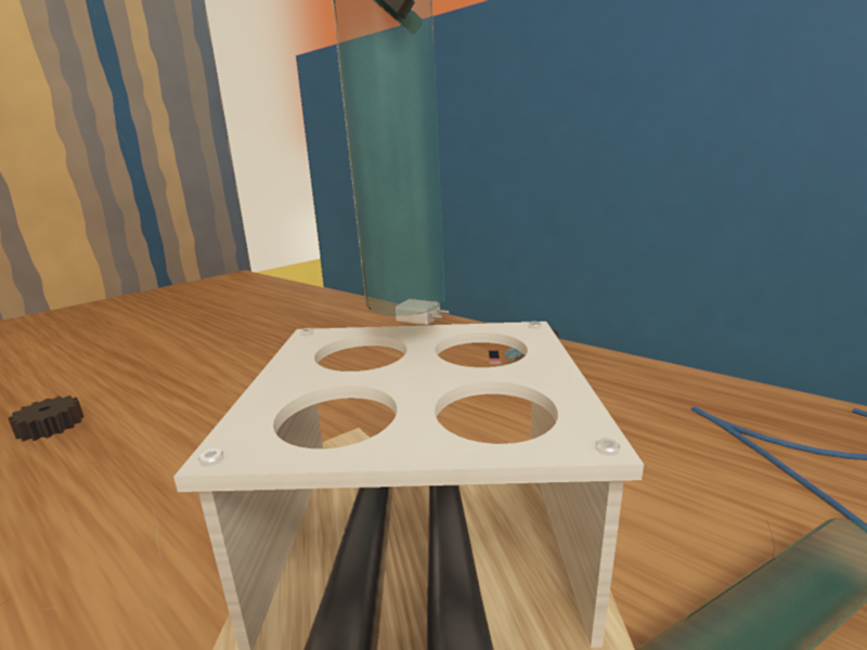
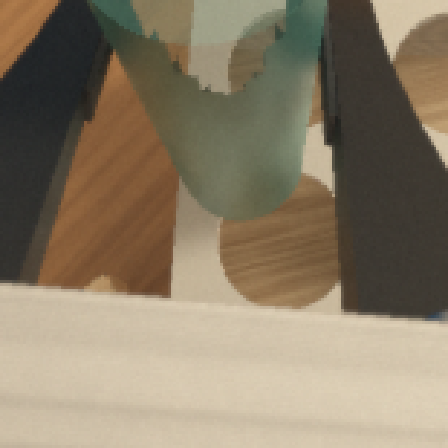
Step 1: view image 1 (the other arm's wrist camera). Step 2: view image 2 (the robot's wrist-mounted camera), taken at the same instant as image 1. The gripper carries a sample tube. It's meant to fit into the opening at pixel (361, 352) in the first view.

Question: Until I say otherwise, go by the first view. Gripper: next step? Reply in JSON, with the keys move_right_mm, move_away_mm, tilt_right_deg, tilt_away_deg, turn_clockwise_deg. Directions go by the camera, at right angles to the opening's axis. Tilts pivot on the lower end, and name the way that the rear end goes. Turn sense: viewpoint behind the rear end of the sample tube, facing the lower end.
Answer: {"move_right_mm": -16.5, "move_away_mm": -7.7, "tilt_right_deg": 1, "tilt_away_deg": 2, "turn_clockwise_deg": 0}
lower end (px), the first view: [405, 303]
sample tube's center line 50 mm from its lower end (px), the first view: [394, 150]
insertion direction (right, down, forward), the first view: [0.03, 0.94, 0.34]
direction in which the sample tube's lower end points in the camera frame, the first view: [0.05, 0.93, 0.37]
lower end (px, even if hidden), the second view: [241, 157]
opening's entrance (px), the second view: [284, 238]
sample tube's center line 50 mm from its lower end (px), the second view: [232, 104]
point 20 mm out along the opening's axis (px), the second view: [281, 226]
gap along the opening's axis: 13.7 mm
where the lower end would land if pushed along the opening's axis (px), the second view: [245, 169]
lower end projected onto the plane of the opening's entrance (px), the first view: [407, 340]
